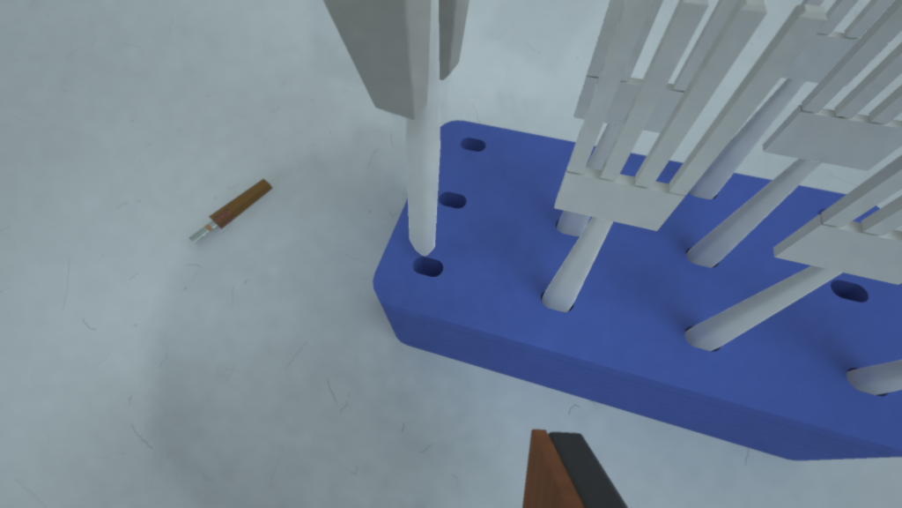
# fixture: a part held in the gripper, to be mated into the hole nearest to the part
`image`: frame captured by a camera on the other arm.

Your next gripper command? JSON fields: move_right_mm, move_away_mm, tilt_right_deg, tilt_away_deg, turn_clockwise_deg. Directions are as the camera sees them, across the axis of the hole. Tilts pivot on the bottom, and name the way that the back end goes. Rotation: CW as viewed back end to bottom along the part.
{"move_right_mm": 0.9, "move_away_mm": -2.7, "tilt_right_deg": -6, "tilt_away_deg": -5, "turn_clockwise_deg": -26}
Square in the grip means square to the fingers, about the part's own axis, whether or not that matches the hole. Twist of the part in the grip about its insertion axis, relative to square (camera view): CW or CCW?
CW
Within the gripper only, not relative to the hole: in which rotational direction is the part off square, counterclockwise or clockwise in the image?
Clockwise
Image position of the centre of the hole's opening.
(427, 266)
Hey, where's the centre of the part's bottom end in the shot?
(422, 249)
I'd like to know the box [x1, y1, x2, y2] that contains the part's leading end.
[414, 243, 429, 256]
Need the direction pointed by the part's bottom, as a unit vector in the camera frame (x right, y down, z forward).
[-0.06, 0.57, 0.82]
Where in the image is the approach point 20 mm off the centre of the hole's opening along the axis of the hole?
(422, 229)
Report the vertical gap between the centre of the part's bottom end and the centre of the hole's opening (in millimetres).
5.6 mm
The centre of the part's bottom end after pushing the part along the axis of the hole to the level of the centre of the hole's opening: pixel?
(423, 259)
